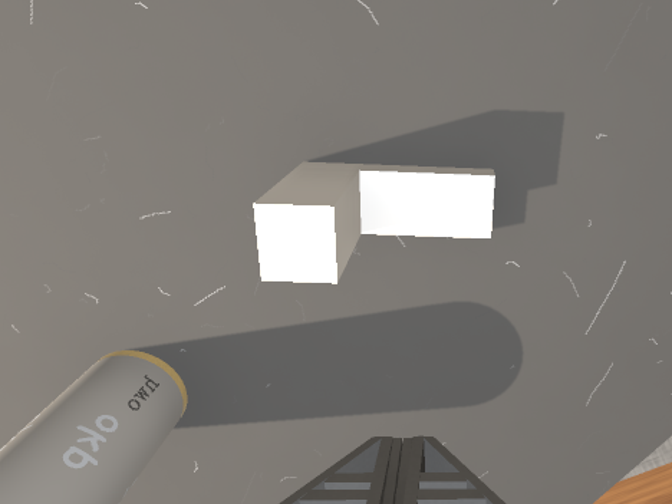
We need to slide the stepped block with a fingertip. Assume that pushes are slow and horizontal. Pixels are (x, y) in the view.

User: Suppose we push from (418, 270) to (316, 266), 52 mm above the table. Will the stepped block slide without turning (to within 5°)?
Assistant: No
